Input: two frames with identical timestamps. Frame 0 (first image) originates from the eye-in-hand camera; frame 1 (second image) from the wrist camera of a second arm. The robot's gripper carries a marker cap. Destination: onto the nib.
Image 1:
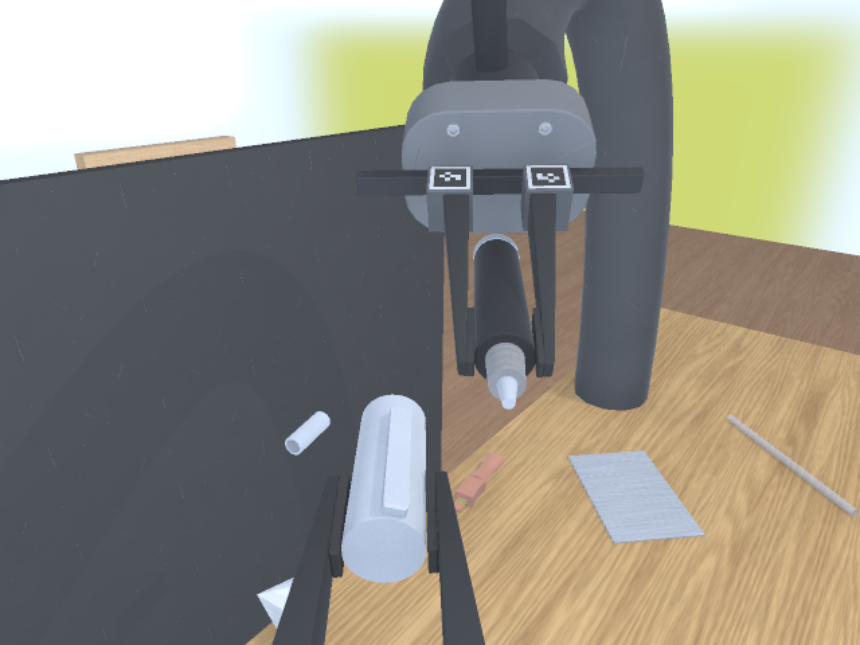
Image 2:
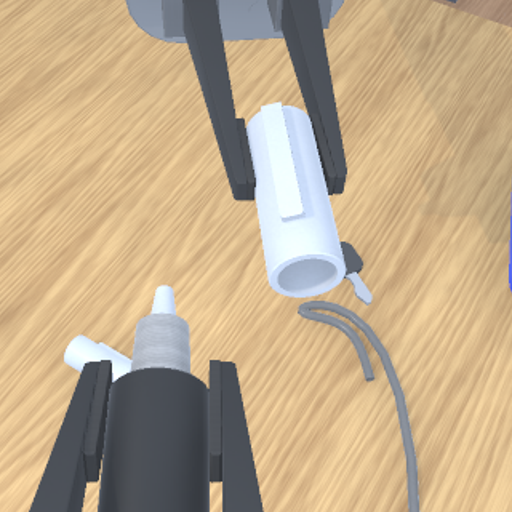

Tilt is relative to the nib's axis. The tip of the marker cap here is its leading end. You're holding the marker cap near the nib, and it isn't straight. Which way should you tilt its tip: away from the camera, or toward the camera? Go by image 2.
toward
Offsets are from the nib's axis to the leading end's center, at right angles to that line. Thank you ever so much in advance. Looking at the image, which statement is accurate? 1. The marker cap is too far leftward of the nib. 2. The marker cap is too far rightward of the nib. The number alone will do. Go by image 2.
2
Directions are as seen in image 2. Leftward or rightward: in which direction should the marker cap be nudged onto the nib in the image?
Leftward
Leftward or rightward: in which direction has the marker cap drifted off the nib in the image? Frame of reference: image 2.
Rightward
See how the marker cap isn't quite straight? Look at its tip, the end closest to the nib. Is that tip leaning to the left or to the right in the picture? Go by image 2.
Right
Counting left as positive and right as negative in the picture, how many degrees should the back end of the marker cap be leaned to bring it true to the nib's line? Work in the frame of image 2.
-4°
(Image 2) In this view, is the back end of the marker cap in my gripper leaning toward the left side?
Yes
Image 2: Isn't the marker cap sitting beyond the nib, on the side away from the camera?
Yes
